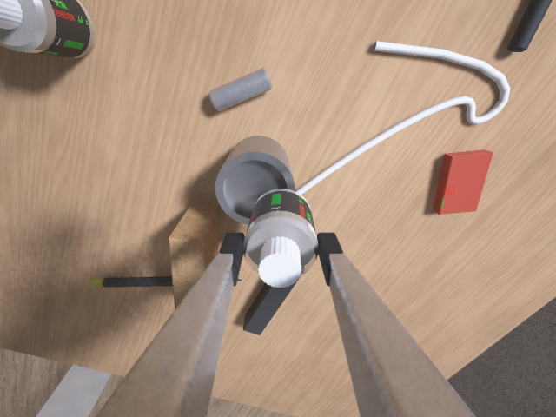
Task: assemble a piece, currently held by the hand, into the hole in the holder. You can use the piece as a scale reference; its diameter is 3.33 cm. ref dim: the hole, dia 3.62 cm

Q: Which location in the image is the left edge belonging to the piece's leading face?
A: [256, 213]

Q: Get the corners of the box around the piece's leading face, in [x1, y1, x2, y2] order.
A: [256, 190, 307, 237]

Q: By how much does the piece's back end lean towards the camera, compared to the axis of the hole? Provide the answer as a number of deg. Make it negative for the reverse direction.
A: 2

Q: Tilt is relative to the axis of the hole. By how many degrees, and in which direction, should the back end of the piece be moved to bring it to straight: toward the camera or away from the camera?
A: 2°, away from the camera

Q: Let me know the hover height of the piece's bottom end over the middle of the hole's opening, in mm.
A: 5.7

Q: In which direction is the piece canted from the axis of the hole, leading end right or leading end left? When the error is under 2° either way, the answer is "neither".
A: right

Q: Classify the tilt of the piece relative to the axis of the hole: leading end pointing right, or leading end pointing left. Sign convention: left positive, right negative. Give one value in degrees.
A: -3

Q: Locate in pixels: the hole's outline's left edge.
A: [223, 190]

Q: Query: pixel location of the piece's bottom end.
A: [281, 214]

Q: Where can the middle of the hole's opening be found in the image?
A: [255, 191]

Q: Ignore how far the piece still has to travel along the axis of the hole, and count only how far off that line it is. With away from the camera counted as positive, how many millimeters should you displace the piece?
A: -11.7 mm

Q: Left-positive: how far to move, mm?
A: 15.3 mm

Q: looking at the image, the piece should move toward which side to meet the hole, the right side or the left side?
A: the left side

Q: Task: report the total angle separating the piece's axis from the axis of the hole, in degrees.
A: 4

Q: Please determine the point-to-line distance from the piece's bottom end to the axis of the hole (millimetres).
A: 19.2
